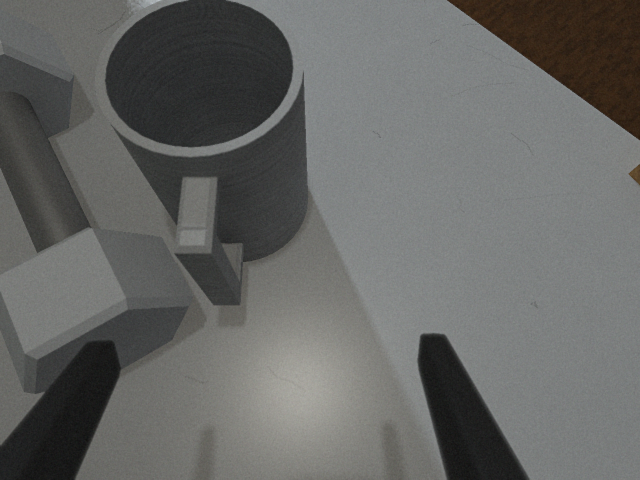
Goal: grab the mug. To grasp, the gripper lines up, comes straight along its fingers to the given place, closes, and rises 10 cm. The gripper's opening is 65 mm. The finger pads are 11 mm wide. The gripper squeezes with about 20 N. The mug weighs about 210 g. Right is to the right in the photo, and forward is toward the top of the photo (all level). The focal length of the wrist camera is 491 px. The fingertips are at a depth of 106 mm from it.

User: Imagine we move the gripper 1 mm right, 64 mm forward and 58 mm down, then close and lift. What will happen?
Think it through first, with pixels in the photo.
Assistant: Open fingertips: (206, 206) and (380, 203)
Their height above the table: 69 mm
Way in: a finger hits the mug at (190, 253).
Answer: A finger hits the mug on the way in.

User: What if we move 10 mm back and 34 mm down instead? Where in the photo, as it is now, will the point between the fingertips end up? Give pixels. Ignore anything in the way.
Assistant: (278, 411)

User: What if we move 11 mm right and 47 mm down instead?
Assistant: (319, 378)

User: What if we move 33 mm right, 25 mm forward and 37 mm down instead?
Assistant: (391, 289)

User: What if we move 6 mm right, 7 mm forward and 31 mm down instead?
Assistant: (300, 345)
